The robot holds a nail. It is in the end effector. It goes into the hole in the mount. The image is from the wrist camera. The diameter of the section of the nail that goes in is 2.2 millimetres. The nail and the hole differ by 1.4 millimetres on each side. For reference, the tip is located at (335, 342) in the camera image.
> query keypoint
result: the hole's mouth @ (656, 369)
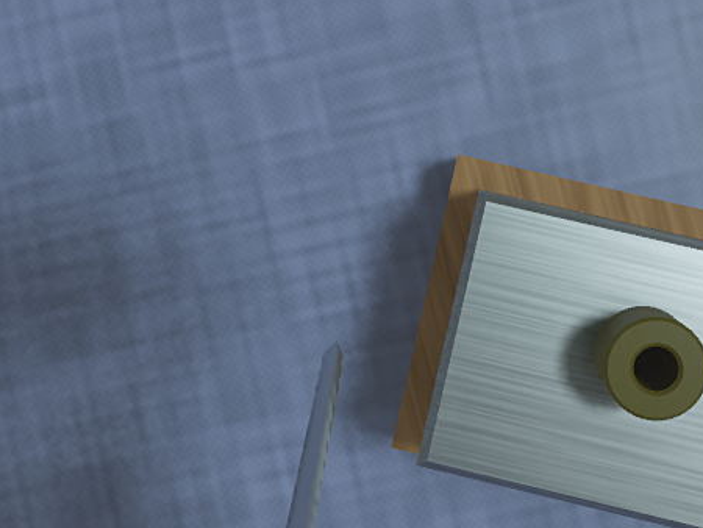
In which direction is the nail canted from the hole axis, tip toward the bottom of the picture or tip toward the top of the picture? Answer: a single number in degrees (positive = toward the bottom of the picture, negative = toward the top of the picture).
-20
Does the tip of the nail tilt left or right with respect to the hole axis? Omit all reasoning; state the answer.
Left
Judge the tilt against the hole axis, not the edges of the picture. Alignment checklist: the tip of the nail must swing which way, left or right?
right
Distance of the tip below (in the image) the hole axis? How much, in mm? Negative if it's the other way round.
-4.0
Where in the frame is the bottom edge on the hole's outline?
(656, 391)
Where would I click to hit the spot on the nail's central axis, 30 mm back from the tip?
(301, 520)
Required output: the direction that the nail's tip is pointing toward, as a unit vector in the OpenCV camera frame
[0.02, -0.33, 0.94]
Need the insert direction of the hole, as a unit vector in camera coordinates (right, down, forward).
[0.06, 0.00, 1.00]
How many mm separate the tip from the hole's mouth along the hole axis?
Can't tell exactly from nearly end-on: about 6 to 20 mm. A look from the side would help.
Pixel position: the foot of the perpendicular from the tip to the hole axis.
(670, 384)
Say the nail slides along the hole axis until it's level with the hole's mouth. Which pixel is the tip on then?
(346, 331)
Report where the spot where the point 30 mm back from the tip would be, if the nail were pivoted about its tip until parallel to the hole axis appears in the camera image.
(283, 398)
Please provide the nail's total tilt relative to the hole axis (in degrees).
20°
